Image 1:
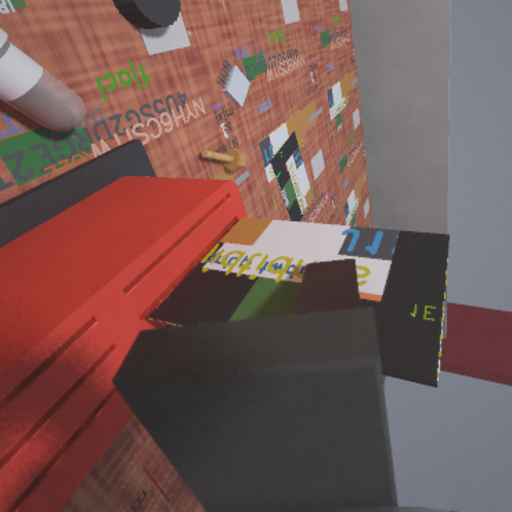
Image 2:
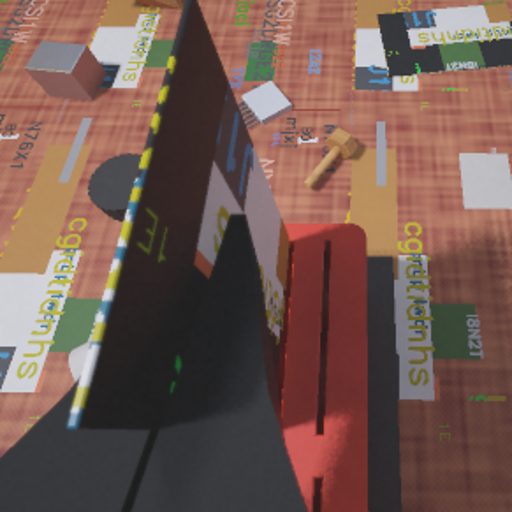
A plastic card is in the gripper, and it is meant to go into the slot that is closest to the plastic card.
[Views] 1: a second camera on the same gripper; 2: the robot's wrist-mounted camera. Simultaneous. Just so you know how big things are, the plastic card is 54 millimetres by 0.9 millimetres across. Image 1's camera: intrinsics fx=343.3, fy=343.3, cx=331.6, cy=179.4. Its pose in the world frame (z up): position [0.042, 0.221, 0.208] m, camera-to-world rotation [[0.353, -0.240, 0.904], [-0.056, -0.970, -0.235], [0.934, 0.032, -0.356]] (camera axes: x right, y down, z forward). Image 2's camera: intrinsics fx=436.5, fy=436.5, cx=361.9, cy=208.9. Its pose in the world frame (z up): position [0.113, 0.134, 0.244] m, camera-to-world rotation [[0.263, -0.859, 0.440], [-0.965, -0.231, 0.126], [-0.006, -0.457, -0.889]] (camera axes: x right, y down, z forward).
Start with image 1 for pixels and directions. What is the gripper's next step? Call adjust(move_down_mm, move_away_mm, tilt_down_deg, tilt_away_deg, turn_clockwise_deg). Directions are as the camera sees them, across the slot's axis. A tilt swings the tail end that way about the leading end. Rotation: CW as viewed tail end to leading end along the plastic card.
adjust(0.3, 0.3, 0, 0, 0)
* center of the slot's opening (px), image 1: (197, 259)
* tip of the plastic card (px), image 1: (203, 259)
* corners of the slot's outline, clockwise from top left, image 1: (236, 216), (237, 219), (143, 319), (141, 315)
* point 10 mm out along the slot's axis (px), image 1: (219, 262)
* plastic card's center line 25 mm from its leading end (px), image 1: (260, 267)
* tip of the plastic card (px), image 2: (281, 325)
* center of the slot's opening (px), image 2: (284, 327)
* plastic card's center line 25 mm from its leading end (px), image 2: (262, 302)
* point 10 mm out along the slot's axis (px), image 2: (277, 319)
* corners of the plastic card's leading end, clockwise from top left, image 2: (286, 242), (289, 242), (274, 426), (270, 426)
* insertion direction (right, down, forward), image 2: [0.01, 0.46, 0.89]
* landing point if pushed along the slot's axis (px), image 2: (282, 327)
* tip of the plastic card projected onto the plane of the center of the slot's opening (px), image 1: (197, 258)
